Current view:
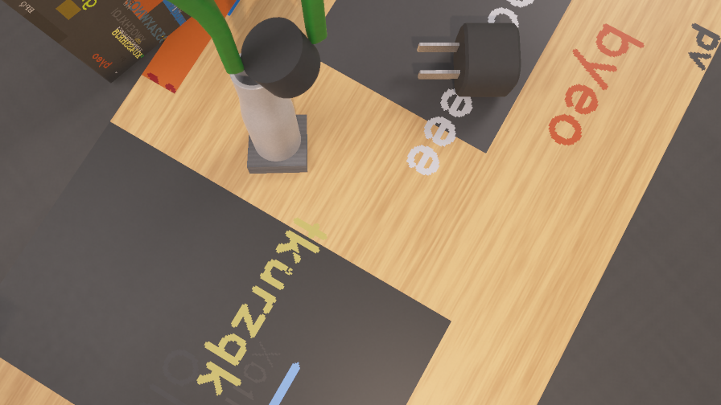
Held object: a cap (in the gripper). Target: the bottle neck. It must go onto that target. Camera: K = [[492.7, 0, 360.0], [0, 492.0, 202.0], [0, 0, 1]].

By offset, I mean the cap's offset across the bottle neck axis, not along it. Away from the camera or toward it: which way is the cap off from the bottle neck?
toward
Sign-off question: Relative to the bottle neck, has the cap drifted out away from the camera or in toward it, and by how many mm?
In toward the camera, 8.7 mm
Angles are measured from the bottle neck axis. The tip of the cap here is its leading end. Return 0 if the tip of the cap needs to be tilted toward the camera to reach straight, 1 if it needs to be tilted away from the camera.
0
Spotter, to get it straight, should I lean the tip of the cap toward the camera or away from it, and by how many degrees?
Toward the camera, 6°
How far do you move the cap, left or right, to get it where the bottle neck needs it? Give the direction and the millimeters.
12.6 mm left
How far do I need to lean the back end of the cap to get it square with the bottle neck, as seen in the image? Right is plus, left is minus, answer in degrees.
21°
